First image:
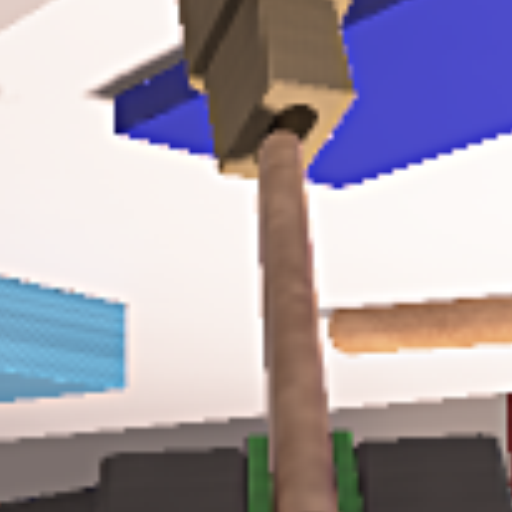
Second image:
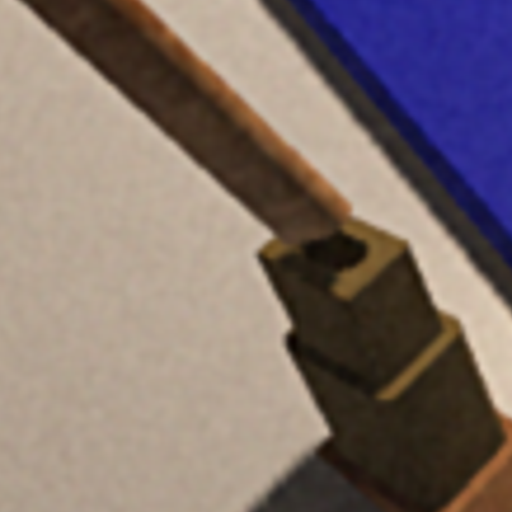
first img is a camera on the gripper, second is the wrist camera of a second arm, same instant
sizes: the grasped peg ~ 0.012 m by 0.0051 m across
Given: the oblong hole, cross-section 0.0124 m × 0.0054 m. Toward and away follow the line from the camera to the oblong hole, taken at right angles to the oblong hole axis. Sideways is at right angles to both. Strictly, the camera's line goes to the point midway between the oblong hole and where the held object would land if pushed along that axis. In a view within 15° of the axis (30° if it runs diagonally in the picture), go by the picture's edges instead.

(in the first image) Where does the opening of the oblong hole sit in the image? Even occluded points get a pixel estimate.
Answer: (284, 137)
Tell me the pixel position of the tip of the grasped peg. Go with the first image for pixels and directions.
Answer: (279, 175)
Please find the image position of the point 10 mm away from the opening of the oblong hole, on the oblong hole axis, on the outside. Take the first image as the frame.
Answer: (296, 205)
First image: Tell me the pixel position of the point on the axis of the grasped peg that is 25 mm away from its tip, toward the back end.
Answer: (289, 307)
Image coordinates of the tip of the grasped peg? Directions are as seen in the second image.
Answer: (317, 224)
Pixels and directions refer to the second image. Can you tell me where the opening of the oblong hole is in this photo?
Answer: (329, 246)
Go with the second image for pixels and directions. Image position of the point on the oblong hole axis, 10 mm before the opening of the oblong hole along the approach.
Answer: (300, 184)
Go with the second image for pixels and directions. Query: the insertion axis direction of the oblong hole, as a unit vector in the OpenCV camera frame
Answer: [0.28, 0.78, 0.56]
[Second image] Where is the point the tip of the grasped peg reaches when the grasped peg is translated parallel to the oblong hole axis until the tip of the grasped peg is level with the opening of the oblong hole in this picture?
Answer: (331, 254)
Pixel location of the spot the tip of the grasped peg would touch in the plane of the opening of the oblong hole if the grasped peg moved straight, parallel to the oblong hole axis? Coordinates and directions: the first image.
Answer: (273, 143)
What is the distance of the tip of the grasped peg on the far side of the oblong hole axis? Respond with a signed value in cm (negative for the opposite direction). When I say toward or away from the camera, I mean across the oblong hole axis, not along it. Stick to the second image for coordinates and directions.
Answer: -0.16
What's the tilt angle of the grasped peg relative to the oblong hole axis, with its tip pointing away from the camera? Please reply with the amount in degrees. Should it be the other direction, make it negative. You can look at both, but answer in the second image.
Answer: -10
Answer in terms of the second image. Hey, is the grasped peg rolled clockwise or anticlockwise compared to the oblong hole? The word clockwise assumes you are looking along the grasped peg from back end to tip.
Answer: anticlockwise
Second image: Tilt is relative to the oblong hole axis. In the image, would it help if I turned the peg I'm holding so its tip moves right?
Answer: No
